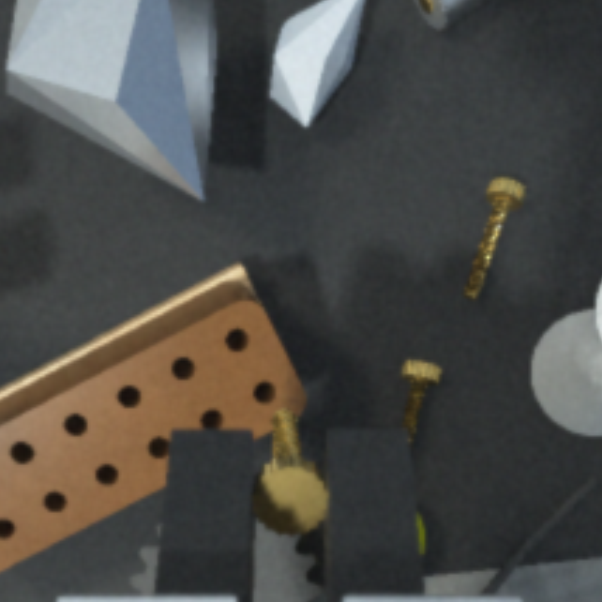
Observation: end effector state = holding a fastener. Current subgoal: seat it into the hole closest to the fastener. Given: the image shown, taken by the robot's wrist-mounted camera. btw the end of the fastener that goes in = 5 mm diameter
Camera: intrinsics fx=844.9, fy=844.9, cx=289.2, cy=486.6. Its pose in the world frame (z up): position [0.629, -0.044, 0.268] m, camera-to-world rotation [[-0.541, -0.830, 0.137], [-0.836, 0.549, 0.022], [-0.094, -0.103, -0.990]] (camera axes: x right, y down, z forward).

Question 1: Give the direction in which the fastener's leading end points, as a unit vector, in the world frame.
[0.48, -0.18, -0.86]
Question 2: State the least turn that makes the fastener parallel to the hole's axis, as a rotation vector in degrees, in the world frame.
[6, -1, 4]
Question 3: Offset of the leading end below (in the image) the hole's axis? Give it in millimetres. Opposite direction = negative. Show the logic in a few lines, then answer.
Leading end at [284, 420], hole at [237, 340]
Gap along the axis ≈ 64.4 mm
Pushed straight in, it lands at [251, 353]
Its miss has a component of 13.6 px toward the bottom of the picture
Scale that way ≈ 3.76 px/mm
Offset = 13.6 / 3.76 = 3.6 mm
=> 3.6
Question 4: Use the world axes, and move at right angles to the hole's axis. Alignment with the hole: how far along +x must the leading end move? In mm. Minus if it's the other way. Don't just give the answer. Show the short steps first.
Move right ≈ -3.6 mm, along [-0.48, -0.85, -0.22]
Move toward the bottom of the picture ≈ -3.6 mm, along [-0.73, 0.52, -0.45]
x: -3.6 × -0.48 + -3.6 × -0.73 = 4.4 mm
=> 4.4
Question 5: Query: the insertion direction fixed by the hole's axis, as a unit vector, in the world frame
[0.49, -0.05, -0.87]
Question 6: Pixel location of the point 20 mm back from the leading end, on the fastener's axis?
[287, 459]
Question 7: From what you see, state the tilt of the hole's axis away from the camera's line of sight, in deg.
12 degrees
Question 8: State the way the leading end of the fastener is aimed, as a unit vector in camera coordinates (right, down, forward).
[-0.03, -0.41, 0.91]
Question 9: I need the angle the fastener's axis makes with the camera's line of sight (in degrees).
20 degrees
